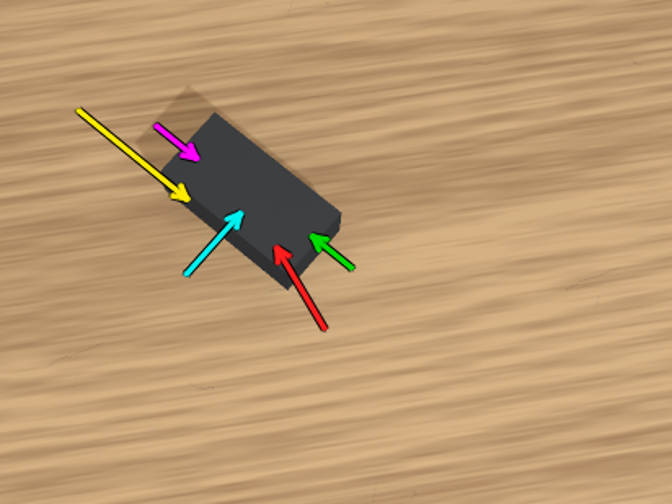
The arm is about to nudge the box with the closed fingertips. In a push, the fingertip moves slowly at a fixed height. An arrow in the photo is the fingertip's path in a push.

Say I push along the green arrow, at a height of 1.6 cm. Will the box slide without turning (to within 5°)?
Yes.
